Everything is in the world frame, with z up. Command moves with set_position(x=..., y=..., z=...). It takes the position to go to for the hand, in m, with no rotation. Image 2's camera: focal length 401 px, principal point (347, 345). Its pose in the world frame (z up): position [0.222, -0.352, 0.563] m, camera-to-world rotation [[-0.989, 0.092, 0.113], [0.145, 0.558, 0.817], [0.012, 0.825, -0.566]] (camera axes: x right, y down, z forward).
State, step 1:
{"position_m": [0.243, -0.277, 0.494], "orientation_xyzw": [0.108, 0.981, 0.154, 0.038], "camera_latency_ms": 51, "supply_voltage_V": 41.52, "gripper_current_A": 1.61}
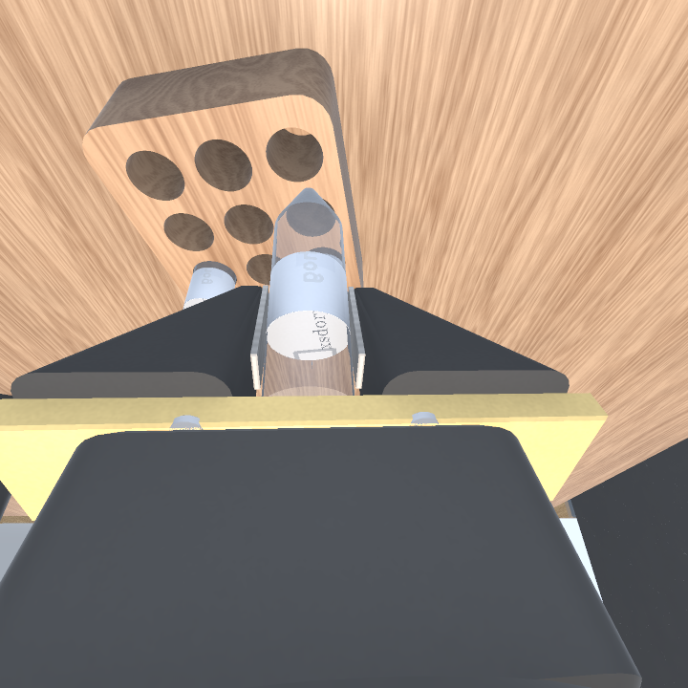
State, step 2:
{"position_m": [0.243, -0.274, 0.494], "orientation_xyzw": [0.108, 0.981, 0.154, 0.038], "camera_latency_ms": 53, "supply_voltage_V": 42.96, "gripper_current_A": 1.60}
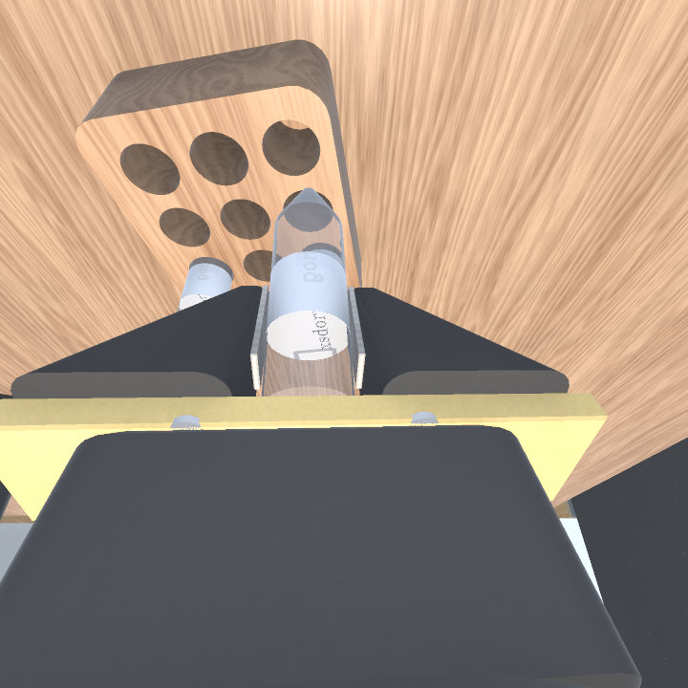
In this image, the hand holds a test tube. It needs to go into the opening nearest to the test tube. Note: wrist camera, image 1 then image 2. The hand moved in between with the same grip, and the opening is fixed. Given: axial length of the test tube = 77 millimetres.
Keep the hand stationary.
set_position(x=0.243, y=-0.274, z=0.494)
